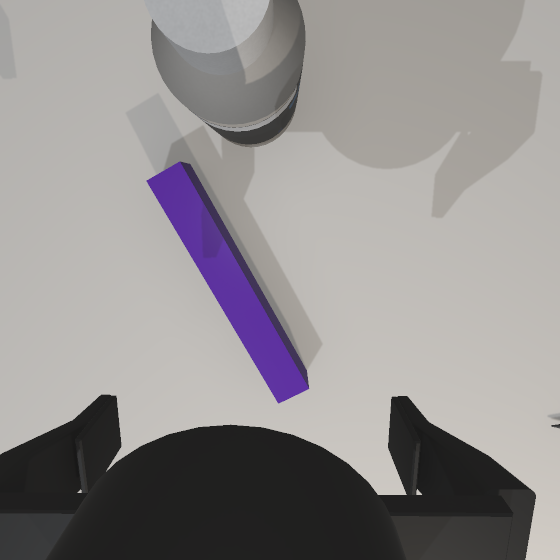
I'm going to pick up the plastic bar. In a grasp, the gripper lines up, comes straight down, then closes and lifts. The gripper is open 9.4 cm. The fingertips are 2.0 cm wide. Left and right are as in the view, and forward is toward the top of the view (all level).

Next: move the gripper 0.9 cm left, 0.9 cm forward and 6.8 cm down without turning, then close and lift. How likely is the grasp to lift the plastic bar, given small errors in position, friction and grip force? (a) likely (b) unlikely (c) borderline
c

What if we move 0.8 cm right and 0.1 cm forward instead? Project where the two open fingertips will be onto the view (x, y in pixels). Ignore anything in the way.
[143, 418] and [413, 419]

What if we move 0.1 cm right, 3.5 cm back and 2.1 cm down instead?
[150, 467] and [374, 468]

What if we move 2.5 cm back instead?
[125, 481] and [385, 483]

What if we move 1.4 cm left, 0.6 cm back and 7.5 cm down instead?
[150, 350] and [327, 351]
